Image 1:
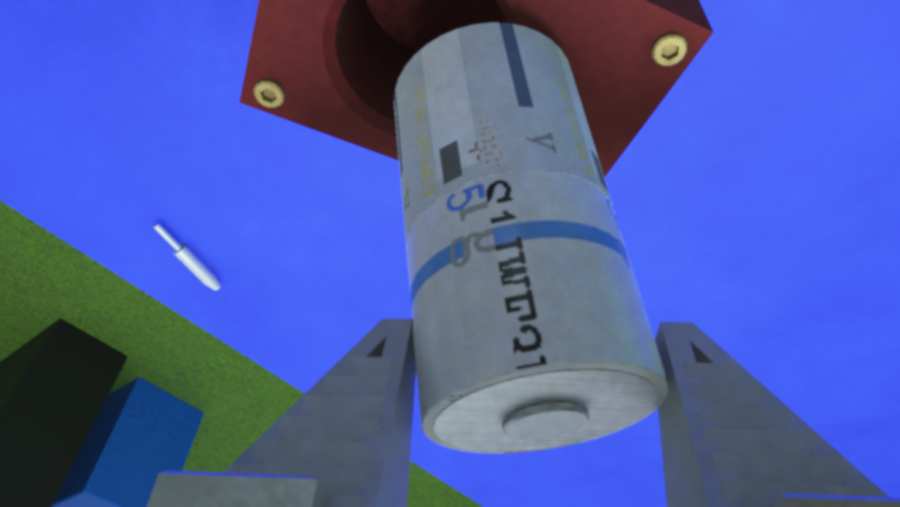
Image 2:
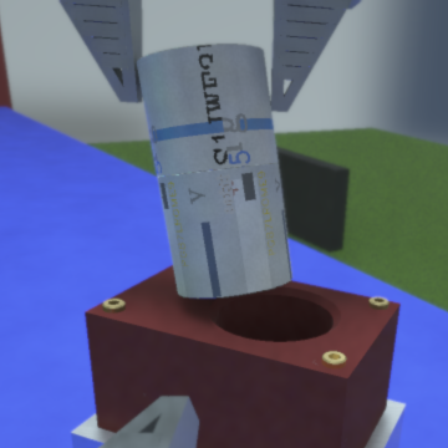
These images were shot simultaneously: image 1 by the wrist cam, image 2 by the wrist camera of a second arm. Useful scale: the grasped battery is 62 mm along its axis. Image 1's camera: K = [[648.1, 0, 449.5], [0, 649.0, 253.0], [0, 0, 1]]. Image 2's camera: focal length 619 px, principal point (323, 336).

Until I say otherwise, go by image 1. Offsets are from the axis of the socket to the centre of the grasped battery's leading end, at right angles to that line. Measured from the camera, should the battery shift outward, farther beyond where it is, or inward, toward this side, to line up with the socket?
Inward
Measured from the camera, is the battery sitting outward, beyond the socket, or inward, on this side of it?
Outward
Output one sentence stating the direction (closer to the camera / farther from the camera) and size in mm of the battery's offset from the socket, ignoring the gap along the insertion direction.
The battery is 3.0 mm farther from the camera.
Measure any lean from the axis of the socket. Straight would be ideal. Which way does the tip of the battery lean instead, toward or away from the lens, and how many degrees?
Toward the lens, 10°
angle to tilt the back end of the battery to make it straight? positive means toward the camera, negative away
+10°
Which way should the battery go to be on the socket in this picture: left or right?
left
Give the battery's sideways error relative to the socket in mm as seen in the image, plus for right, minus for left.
+12.2 mm
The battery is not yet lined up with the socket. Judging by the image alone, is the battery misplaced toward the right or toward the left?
Toward the right
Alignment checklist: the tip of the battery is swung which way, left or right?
left
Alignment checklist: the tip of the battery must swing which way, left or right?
right
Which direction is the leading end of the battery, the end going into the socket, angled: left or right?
left
